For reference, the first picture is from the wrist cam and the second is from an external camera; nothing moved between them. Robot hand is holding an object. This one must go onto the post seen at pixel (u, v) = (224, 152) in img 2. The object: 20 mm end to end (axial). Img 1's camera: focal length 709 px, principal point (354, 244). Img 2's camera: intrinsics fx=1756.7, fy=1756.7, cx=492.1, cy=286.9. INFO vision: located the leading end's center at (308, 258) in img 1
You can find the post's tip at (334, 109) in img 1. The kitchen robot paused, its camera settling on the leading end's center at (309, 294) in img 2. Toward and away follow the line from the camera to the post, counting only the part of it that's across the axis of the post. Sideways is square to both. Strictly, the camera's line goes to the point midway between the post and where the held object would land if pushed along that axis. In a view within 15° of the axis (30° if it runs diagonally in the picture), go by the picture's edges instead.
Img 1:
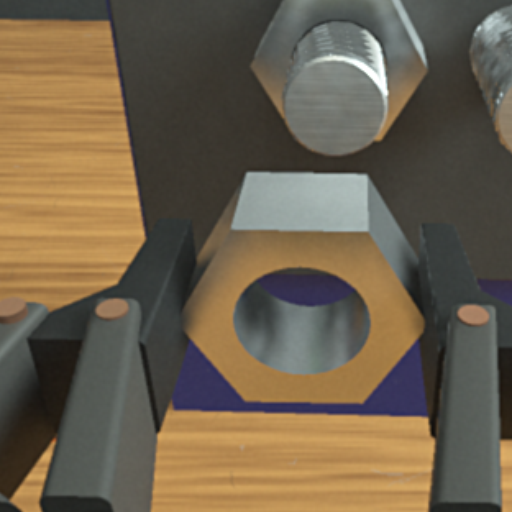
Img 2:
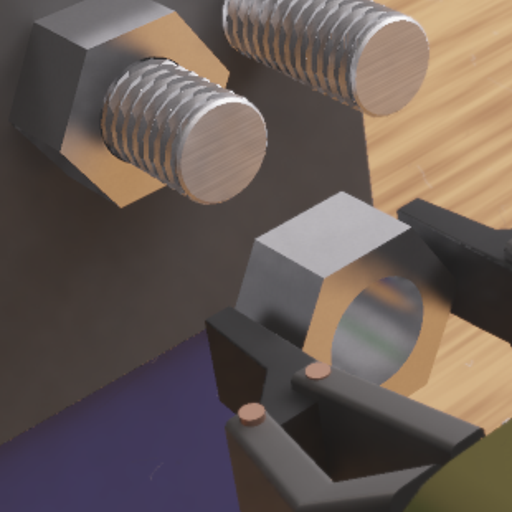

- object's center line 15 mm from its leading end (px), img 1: (304, 304)
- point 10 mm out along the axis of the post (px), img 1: (332, 127)
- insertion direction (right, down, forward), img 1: [0.02, -0.54, 0.84]
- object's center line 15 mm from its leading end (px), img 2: (359, 323)
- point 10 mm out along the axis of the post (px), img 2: (254, 168)
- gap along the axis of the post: 28.3 mm
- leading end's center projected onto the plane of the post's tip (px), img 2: (223, 243)
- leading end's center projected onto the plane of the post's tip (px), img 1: (317, 191)
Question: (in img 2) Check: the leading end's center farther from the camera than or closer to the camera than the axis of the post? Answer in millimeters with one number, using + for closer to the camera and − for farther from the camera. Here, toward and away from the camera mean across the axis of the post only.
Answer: -12.7
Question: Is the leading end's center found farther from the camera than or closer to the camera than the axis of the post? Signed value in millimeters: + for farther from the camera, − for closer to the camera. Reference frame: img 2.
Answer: 12.7
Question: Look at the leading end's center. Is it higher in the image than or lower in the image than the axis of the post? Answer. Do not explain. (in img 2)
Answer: lower
